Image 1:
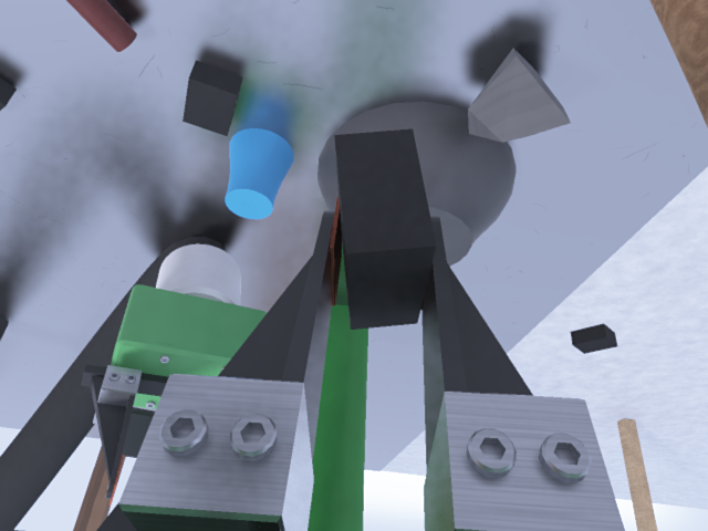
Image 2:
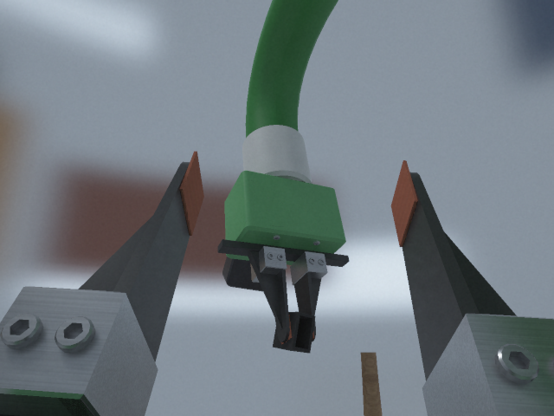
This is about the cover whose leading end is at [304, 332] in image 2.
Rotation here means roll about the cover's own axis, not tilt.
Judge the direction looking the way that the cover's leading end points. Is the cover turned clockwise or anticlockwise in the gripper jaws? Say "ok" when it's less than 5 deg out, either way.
Anticlockwise
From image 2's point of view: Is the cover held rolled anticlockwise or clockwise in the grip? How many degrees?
Clockwise, 9 deg
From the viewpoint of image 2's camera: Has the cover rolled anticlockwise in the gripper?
No
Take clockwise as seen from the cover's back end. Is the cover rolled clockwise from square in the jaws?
No
